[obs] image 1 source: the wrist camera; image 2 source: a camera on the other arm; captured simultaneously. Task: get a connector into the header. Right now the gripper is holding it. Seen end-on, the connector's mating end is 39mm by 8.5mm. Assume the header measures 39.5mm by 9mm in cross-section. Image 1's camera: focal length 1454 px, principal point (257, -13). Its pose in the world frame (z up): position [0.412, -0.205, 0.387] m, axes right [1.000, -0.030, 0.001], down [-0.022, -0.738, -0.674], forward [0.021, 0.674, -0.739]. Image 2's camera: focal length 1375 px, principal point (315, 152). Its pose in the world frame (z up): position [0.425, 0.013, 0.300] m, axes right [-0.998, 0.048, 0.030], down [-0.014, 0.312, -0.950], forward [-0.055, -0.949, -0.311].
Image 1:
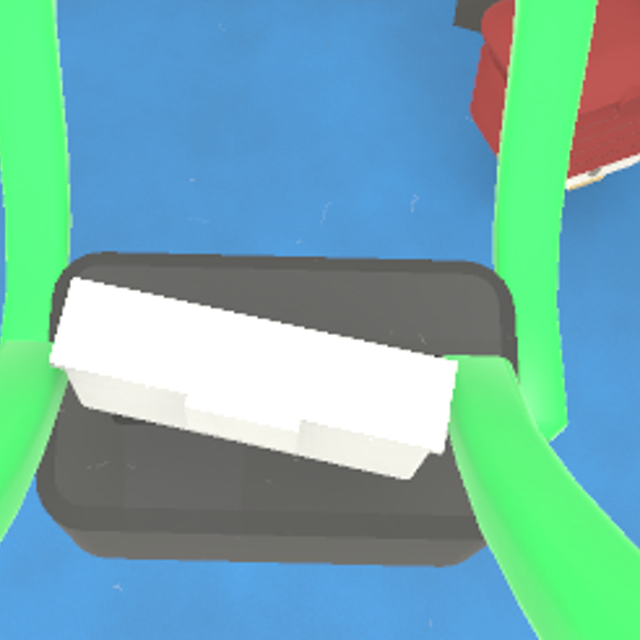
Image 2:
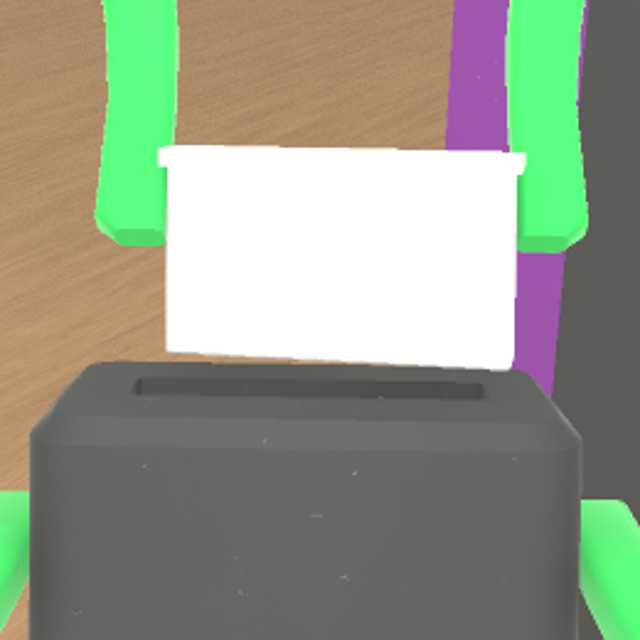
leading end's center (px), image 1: (251, 406)
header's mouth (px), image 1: (280, 389)
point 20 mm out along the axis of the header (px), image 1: (284, 351)
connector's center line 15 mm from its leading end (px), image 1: (252, 379)
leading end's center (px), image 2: (339, 355)
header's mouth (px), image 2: (309, 388)
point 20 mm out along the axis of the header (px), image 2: (312, 210)
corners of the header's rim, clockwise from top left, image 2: (138, 377), (481, 382), (491, 400), (127, 394)
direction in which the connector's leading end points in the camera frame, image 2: [-0.01, 1.00, 0.05]
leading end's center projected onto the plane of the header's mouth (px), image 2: (338, 383)
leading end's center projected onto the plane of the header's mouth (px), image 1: (251, 411)
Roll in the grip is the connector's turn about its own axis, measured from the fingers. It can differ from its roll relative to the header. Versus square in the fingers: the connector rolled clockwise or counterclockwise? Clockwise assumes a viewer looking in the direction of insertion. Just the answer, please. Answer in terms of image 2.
clockwise
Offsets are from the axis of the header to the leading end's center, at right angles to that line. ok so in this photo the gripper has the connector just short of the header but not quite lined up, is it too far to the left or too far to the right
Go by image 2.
too far to the right
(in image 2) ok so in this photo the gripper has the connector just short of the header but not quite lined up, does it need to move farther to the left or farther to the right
farther to the left
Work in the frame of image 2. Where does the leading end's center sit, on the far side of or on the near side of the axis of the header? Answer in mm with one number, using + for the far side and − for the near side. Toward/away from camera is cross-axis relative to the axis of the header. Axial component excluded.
2.7
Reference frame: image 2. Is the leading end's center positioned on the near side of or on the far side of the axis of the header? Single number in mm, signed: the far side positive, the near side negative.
2.7
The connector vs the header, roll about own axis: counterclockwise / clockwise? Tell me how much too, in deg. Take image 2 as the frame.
11° clockwise
